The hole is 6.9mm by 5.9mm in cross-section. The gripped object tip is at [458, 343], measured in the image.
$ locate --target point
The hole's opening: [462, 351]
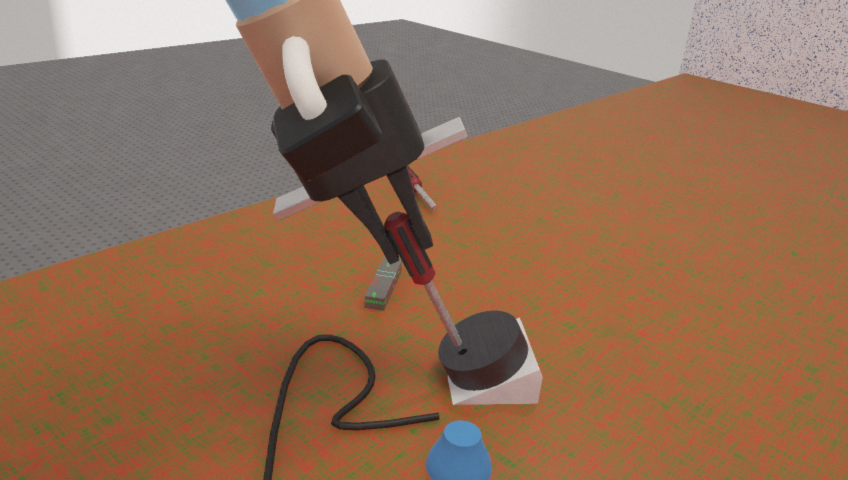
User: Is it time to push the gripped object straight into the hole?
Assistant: Yes. It's lined up and straight, so slide it straight in.

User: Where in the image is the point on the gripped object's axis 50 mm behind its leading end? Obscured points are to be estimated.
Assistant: [430, 289]

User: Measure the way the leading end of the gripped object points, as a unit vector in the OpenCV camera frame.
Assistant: [0.39, 0.80, 0.46]

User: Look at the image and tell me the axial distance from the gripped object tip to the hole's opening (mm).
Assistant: 8 mm

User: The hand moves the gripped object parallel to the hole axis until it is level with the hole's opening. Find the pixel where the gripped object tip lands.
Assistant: [462, 351]
